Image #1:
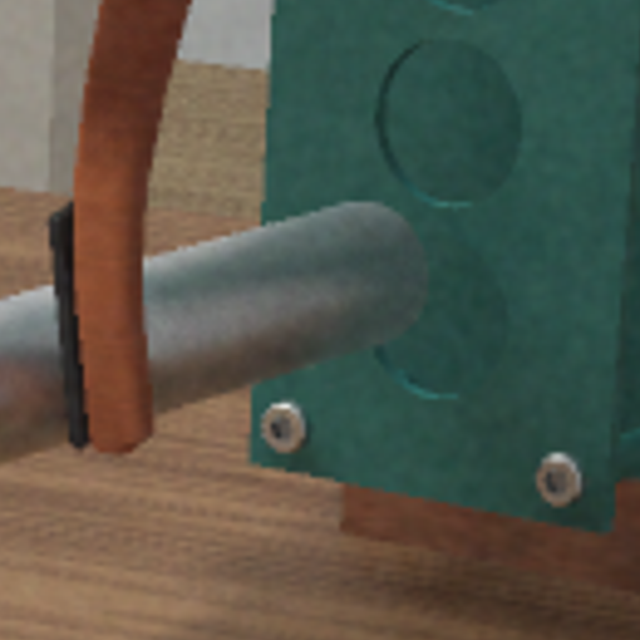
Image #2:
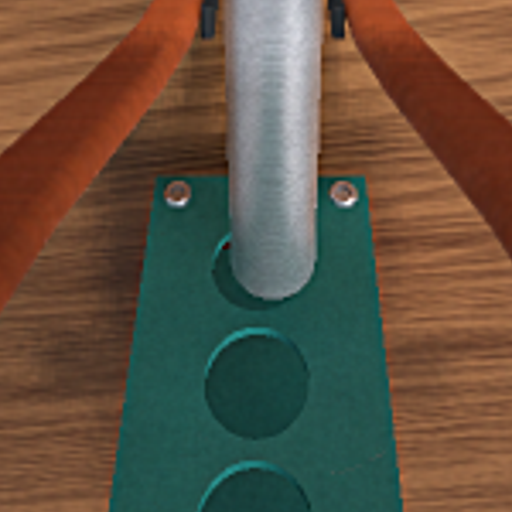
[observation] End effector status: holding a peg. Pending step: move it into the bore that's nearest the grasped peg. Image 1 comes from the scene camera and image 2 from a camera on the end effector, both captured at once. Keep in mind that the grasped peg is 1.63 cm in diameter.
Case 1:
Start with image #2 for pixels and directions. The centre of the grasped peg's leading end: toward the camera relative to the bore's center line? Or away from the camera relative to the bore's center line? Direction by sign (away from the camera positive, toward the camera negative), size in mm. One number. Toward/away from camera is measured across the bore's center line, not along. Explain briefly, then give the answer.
Image #2: tip at (272, 257), bore at (258, 264)
Image #1: tip at (366, 272), bore at (435, 316)
Let g be the gap along the axis, d the offset away from image #2's camera, and s the offset to the right in image #2
s ≈ 2.9 mm
In image #2 it looks 1.1 mm out along the axis: 0.57 g + 0.82 d - 0.01 s = 1.1
In image #1 it looks -7.0 mm across the axis (down is positive): 0.92 d - 0.39 s = -7.0
Solving: g = 11.2 mm, d = -6.4 mm
Answer: -6.4
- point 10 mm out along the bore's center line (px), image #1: (390, 330)
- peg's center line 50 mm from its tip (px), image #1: (122, 345)
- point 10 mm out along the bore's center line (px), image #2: (258, 231)
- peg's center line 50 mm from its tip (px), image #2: (273, 60)
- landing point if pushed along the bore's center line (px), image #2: (272, 294)
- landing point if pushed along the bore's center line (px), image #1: (416, 257)
